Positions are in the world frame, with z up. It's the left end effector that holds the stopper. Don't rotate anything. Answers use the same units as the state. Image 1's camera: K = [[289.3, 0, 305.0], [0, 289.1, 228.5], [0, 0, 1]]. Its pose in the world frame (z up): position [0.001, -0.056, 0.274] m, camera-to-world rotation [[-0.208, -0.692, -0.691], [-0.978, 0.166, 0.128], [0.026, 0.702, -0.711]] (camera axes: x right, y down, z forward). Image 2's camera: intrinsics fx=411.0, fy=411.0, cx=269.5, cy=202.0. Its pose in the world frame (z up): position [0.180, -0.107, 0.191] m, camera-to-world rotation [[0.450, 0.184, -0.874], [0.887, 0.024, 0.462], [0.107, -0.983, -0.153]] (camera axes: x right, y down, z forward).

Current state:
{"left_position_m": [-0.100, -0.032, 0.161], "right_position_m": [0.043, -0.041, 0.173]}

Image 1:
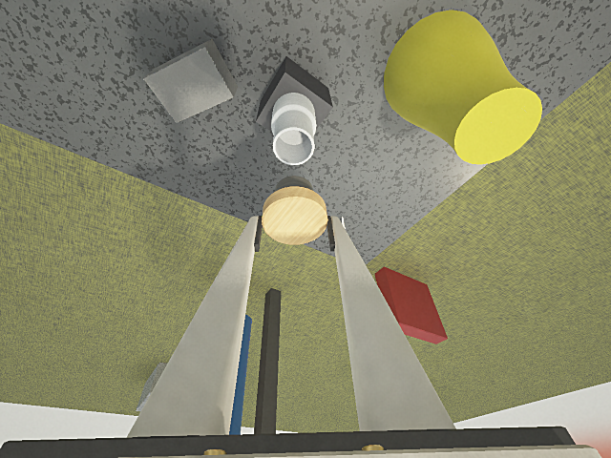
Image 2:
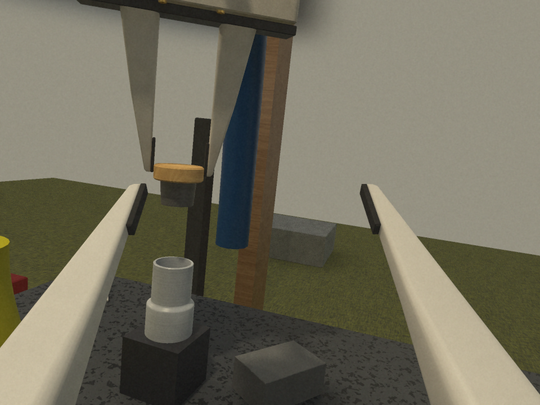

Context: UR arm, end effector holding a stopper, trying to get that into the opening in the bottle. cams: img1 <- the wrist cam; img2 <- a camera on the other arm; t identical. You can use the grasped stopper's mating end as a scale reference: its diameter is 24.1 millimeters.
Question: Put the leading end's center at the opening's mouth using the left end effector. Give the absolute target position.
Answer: [-0.094, -0.033, 0.121]
